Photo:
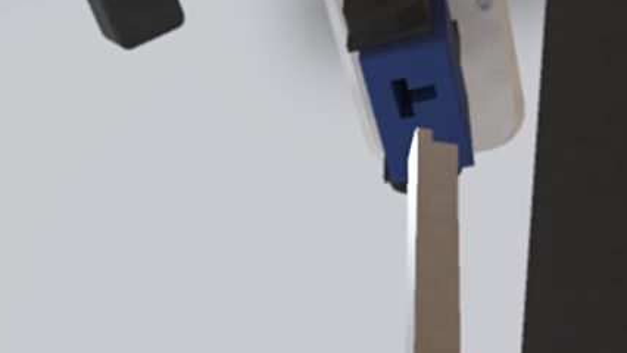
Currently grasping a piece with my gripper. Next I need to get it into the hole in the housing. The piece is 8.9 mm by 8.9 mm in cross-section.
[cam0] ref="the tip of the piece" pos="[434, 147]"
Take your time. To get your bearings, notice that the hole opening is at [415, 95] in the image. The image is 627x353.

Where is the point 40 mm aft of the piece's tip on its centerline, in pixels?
[434, 303]
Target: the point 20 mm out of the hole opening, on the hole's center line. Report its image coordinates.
[416, 136]
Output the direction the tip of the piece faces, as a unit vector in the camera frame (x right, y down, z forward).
[0.02, -0.84, 0.54]
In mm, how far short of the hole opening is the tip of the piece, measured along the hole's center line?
26.1 mm
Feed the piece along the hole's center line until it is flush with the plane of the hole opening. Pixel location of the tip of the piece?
[432, 92]
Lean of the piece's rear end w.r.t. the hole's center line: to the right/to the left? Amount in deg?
Left, 1°
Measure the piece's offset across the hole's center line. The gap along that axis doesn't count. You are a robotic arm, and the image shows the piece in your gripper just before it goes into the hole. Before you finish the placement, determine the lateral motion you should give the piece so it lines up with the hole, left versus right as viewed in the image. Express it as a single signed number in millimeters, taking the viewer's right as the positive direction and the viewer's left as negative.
-3.7 mm
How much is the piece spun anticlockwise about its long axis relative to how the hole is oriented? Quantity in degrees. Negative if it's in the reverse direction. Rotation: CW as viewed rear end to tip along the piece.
-23
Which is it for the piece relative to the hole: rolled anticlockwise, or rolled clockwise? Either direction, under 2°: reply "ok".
Clockwise
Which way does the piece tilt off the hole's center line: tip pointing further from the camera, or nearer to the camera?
Nearer
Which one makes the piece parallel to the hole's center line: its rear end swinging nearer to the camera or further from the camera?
Nearer
